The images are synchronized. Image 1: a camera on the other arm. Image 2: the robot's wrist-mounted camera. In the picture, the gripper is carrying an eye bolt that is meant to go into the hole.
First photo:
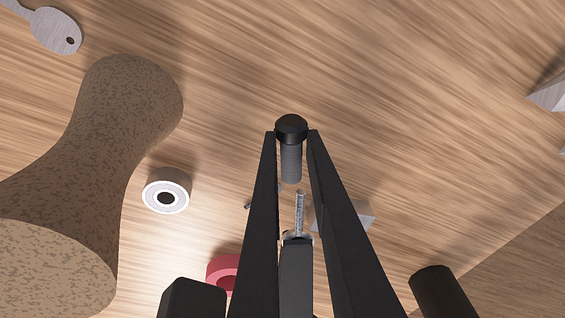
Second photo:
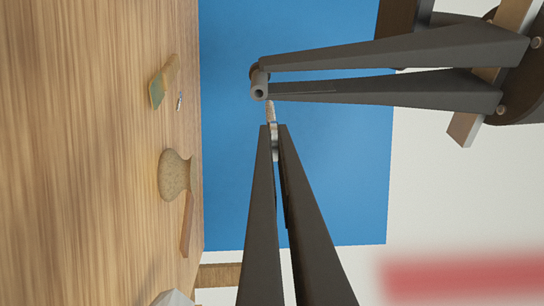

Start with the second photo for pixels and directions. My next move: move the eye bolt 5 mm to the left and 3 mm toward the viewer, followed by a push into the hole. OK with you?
No. Swing the eye bolt's back end 2° to the left and 2° away from the viewer, pivoting on its tip. Then make that move, and guide it straight in.
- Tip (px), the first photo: (301, 191)
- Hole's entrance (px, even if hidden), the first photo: (291, 177)
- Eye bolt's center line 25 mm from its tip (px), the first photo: (298, 233)
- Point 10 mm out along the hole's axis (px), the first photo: (291, 194)
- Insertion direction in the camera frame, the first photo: [-0.02, -0.76, -0.65]
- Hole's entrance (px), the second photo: (258, 93)
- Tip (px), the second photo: (269, 104)
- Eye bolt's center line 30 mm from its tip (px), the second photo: (273, 140)
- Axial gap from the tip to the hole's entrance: 3 mm
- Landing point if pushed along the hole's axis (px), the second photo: (269, 100)
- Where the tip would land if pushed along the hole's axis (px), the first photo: (301, 185)
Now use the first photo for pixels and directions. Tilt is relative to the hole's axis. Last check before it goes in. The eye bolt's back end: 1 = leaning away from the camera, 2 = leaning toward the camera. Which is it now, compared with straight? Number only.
2
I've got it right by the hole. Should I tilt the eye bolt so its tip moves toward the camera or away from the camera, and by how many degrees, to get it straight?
Tip toward the camera, 3°
